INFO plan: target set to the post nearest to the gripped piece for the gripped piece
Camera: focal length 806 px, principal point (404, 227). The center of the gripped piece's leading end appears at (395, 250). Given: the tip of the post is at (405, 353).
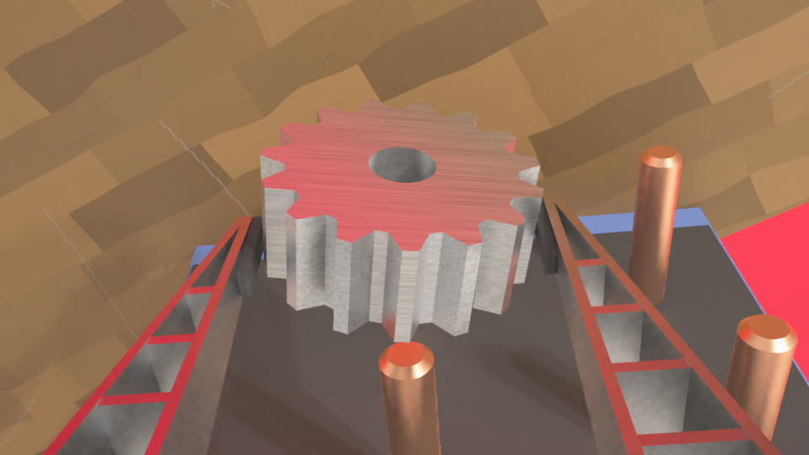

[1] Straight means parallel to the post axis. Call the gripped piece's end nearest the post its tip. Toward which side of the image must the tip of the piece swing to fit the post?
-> Right
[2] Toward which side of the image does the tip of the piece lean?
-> Left
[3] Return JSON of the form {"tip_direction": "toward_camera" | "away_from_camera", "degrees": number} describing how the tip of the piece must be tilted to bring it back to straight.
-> {"tip_direction": "toward_camera", "degrees": 2.4}
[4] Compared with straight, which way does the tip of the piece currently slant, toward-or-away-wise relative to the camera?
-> Away from the camera
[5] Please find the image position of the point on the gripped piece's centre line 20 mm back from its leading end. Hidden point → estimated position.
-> (402, 167)
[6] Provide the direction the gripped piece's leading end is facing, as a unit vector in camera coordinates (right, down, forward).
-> [-0.07, 0.81, 0.58]
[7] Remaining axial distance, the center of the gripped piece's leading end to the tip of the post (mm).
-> 28.8 mm
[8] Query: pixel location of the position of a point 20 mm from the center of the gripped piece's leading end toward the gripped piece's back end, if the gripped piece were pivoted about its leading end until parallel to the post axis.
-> (387, 165)
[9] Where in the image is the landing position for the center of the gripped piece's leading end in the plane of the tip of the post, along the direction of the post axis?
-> (405, 353)
